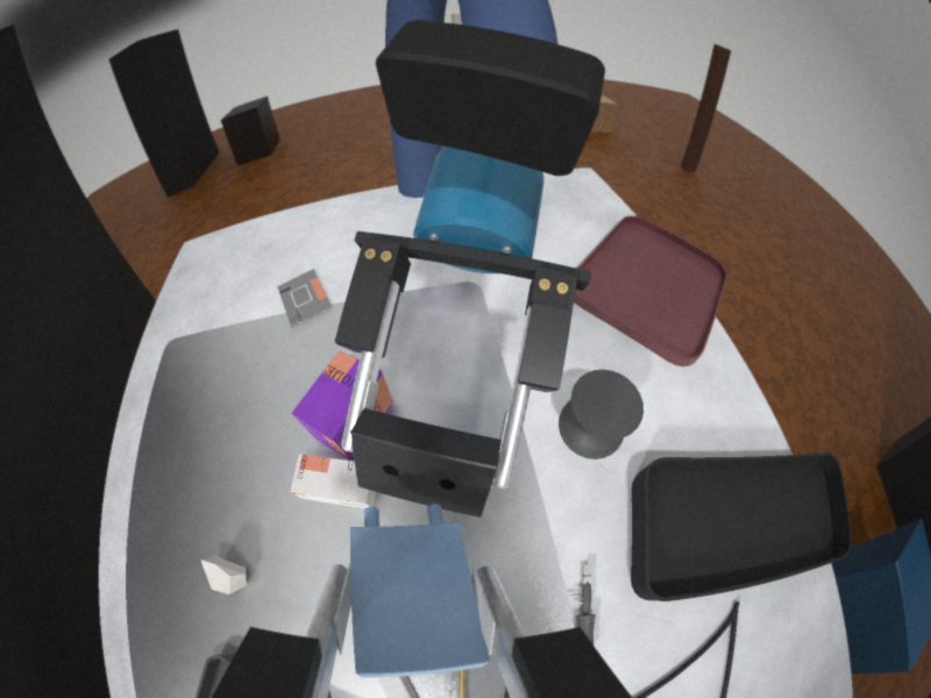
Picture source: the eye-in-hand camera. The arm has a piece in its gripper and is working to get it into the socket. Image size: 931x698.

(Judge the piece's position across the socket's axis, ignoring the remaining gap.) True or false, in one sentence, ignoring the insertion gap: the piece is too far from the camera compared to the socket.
True, it is too far from the camera.
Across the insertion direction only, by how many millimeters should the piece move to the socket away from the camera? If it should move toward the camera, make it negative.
-1.4 mm
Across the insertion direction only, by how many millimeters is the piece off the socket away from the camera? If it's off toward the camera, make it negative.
+1.4 mm
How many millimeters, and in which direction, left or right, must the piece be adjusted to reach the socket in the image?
2.0 mm, right
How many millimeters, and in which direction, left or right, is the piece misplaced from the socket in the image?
2.0 mm, left
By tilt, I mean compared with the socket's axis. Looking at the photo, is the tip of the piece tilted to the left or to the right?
To the left.
